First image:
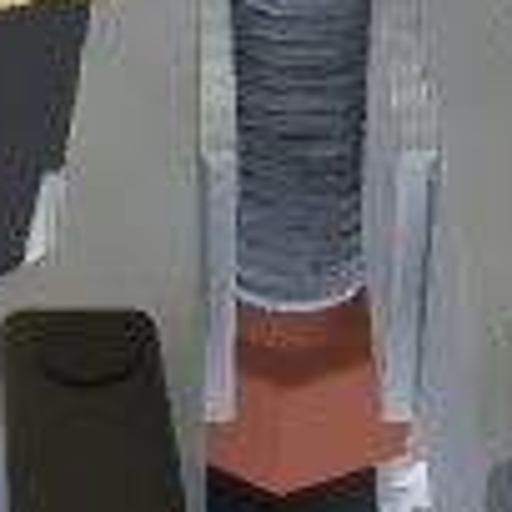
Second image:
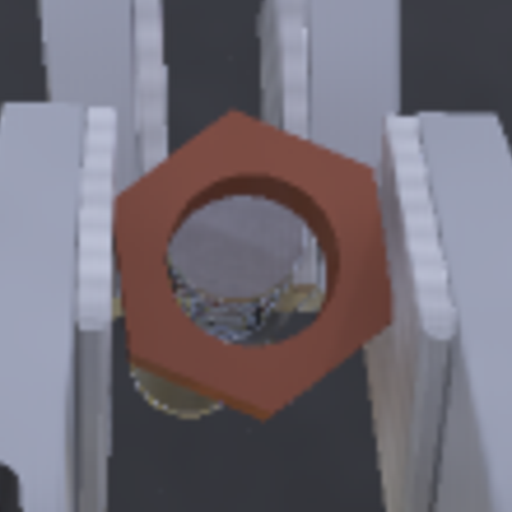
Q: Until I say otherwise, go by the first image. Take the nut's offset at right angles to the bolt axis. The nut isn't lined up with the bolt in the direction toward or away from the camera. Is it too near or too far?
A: Too far
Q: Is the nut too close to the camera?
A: No.
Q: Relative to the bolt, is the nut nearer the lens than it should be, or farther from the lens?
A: Farther
